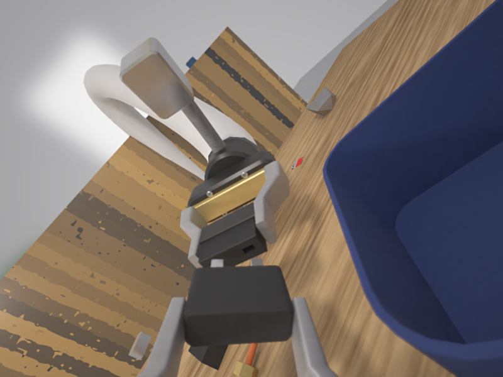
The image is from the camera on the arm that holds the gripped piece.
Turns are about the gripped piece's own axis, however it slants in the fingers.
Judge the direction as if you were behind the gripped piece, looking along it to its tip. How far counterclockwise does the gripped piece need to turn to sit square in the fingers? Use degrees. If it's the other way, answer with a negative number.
0
